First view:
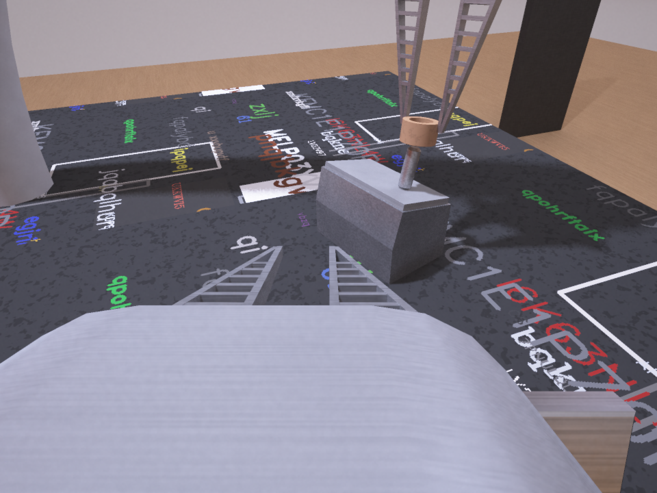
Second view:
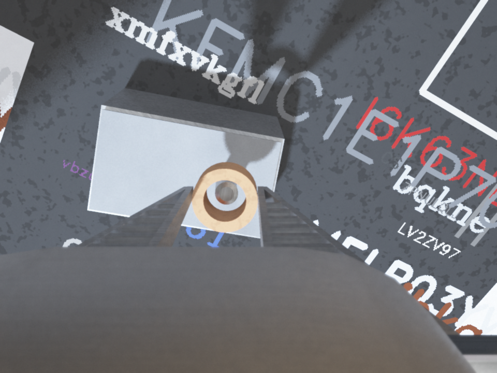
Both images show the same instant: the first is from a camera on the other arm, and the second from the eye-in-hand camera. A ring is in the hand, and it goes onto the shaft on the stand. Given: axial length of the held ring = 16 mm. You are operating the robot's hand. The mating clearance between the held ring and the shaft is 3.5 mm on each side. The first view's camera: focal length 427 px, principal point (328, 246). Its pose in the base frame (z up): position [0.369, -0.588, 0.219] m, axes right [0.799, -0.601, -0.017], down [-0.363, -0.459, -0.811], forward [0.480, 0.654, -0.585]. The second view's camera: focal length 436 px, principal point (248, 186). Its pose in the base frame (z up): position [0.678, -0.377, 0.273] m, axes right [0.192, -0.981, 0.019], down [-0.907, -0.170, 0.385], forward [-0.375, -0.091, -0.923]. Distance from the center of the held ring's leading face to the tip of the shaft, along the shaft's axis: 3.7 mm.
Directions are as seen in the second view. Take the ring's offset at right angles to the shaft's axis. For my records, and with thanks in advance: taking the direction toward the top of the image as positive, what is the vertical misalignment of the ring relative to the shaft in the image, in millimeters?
+2 mm
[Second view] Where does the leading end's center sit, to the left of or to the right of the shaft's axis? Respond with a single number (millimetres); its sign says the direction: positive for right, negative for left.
0
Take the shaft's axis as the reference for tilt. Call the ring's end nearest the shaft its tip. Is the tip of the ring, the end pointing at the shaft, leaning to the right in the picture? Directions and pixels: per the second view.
Yes
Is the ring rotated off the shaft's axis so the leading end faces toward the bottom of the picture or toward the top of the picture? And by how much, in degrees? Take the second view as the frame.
Up, 4 degrees
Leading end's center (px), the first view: (417, 142)
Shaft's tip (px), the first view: (414, 147)
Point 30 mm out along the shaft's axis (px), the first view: (426, 105)
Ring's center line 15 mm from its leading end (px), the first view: (421, 121)
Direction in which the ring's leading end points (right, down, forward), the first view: [-0.08, 0.88, 0.47]
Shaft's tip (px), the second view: (226, 194)
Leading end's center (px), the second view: (226, 191)
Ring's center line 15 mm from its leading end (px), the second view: (224, 200)
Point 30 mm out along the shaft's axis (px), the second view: (227, 208)
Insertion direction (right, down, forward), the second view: [-0.06, -0.16, 0.98]
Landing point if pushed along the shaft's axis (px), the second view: (226, 190)
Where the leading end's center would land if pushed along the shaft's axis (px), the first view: (416, 146)
